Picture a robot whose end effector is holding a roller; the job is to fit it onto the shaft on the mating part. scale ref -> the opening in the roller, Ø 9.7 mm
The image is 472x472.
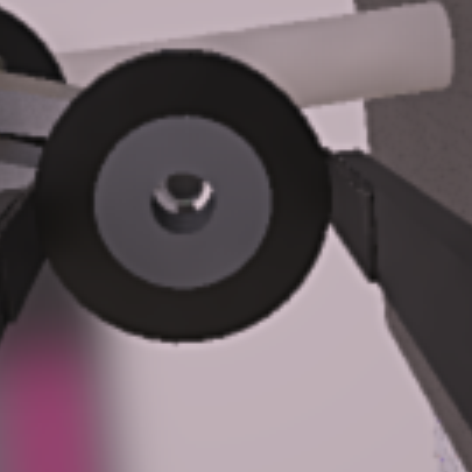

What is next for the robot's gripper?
It's lined up and straight, so guide it straight on.
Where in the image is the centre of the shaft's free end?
[182, 184]
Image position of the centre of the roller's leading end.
[182, 185]
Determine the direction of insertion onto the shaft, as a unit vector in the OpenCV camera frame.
[-0.02, -0.23, 0.97]
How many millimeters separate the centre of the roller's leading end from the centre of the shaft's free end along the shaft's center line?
Can't tell exactly when looking along the axis: roughly 0 to 7 mm. A look from the side would help.
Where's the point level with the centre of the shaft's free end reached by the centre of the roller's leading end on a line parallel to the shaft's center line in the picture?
[182, 182]
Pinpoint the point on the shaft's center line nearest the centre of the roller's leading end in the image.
[182, 187]
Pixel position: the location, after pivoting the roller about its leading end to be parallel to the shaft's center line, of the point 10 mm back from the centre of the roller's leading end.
[183, 199]
